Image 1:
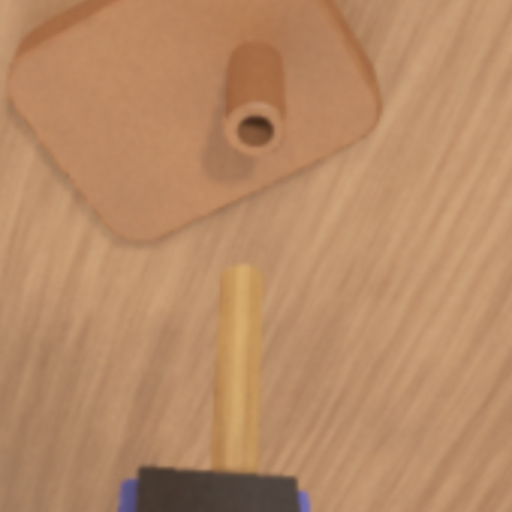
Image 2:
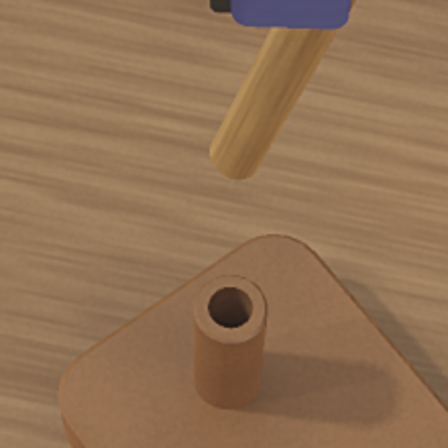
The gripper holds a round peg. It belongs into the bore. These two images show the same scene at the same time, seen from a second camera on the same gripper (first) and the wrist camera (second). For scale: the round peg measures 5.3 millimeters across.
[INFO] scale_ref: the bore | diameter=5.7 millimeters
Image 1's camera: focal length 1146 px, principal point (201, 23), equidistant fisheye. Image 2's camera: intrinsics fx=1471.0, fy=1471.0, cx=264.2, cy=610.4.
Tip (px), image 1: (241, 277)
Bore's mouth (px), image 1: (255, 131)
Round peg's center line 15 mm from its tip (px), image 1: (237, 379)
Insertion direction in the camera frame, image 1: [0.04, -0.42, 0.91]
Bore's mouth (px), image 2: (230, 307)
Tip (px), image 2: (234, 156)
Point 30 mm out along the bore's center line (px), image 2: (237, 181)
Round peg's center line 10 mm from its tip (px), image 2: (265, 100)
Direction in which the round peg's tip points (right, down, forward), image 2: [-0.31, 0.25, 0.92]
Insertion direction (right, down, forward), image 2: [-0.05, 0.25, 0.97]
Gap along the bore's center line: 37.7 mm
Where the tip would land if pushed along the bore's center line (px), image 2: (226, 320)
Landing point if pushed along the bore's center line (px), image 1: (244, 127)
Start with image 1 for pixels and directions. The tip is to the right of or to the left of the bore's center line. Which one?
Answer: Left
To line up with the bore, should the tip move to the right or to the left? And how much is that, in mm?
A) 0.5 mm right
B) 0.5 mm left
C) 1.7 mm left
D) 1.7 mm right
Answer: D
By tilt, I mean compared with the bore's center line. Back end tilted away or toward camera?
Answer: away
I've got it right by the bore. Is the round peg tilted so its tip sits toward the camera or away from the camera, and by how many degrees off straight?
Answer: Tip toward the camera, 16°
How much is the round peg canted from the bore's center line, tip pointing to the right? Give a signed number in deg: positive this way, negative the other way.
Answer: 1
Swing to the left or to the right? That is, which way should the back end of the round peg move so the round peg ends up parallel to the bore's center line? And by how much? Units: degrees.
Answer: 1 deg right
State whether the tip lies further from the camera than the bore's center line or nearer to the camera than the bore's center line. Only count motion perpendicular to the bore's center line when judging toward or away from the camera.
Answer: Nearer
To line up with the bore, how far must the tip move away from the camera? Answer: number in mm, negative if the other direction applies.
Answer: 0.7
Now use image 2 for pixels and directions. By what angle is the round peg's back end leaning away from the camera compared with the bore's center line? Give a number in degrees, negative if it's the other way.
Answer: 2
